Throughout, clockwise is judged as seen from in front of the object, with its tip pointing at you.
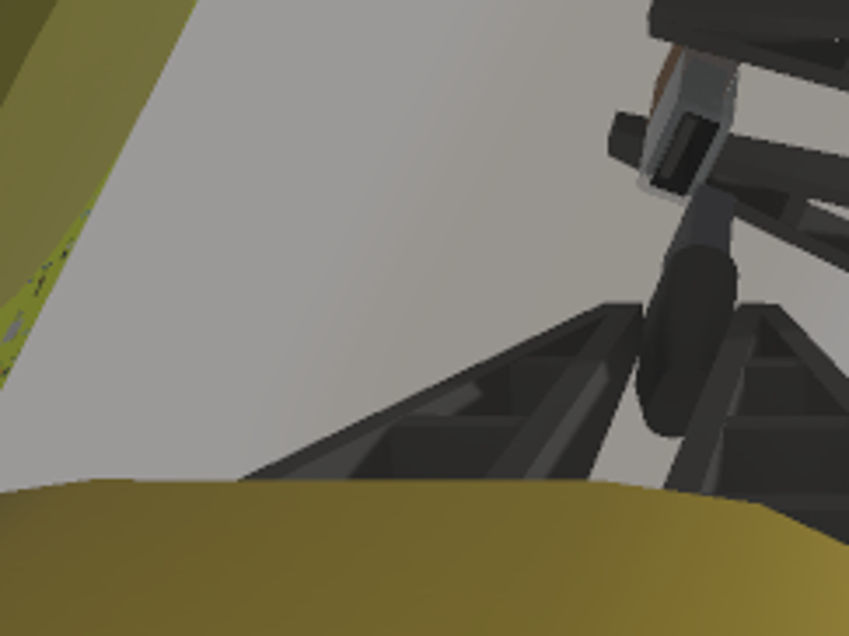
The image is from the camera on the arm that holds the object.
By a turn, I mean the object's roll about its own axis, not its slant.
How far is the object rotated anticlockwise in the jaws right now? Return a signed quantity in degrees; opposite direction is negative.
24
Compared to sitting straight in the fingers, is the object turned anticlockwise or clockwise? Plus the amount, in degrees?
24° anticlockwise
